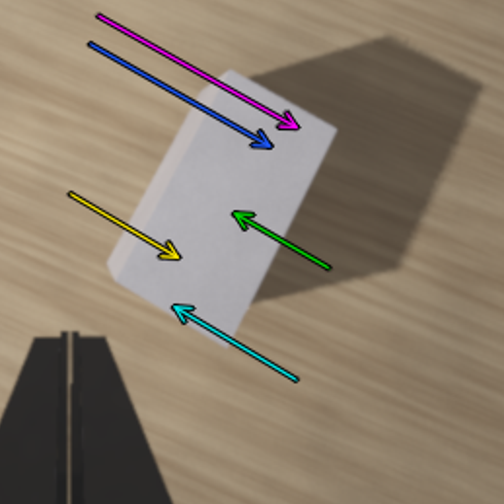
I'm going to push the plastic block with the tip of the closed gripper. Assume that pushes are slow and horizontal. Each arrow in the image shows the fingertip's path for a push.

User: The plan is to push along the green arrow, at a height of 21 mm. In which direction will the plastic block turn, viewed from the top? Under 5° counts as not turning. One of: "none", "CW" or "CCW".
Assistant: none
